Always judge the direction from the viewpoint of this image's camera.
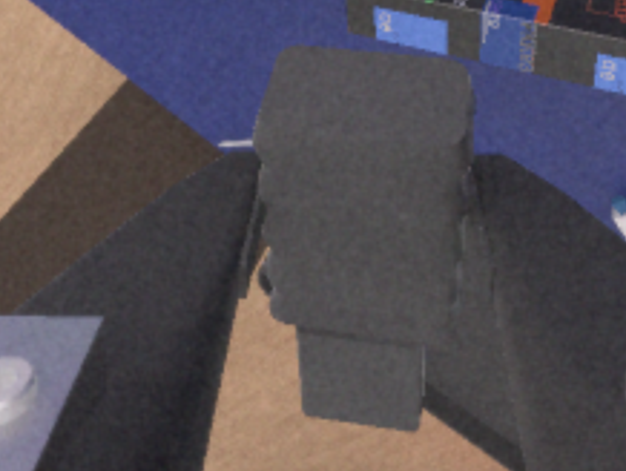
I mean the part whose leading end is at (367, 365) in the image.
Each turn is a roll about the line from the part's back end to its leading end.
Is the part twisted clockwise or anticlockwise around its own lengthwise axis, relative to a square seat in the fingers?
Clockwise

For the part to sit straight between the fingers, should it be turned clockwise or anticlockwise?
Anticlockwise
